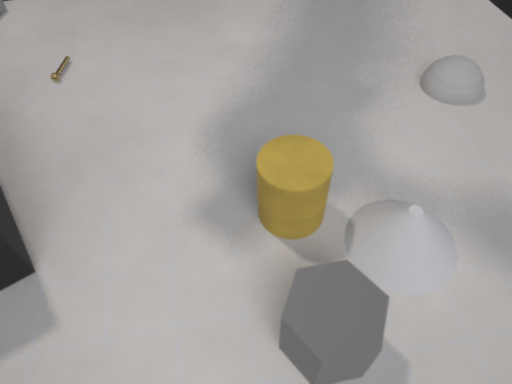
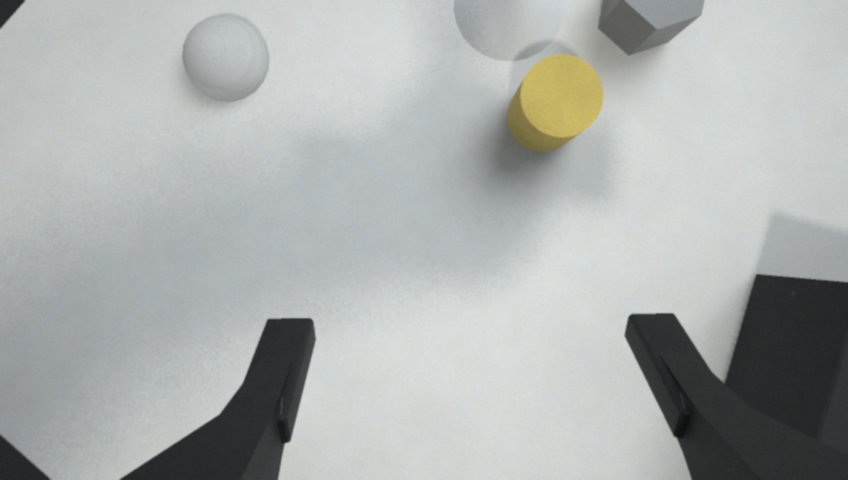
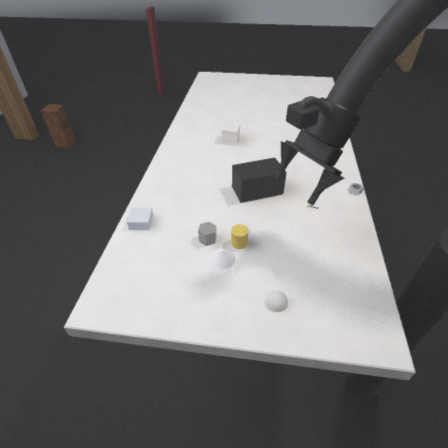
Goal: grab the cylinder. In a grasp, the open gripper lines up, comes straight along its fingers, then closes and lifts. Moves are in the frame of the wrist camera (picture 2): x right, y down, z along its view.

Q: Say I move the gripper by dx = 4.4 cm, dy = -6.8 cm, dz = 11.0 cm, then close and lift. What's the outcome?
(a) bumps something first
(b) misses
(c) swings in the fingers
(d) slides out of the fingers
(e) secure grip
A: e
